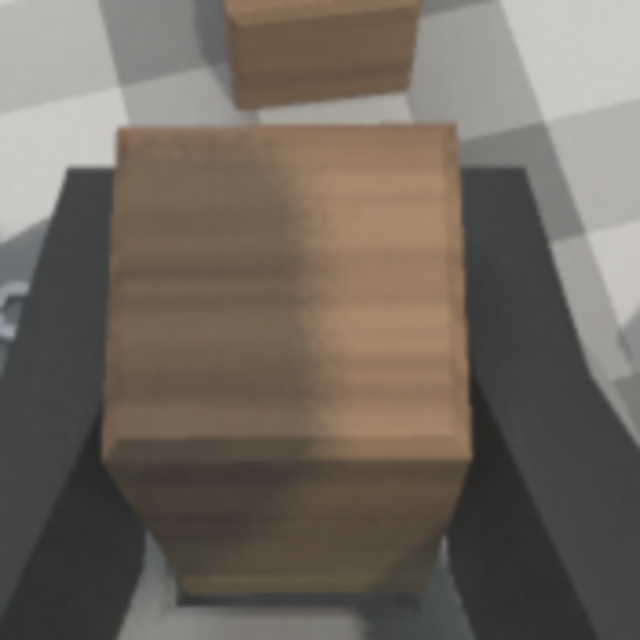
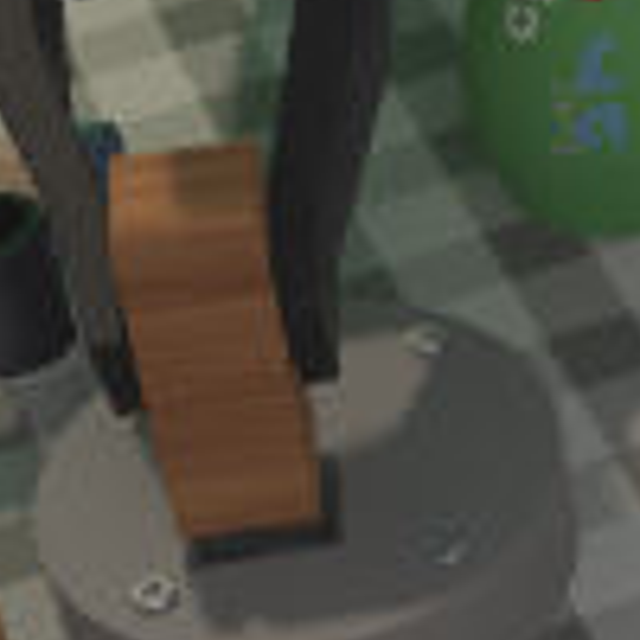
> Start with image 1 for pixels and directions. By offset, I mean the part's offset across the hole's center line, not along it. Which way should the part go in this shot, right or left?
It should go left.
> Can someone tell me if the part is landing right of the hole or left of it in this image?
It's landing right of it.
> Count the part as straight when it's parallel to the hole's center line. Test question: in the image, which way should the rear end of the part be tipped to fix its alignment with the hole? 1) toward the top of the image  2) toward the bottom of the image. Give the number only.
1
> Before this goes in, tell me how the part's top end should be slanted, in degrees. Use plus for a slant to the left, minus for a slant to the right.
-2°
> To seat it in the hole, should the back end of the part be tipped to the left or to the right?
right
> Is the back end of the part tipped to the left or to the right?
left
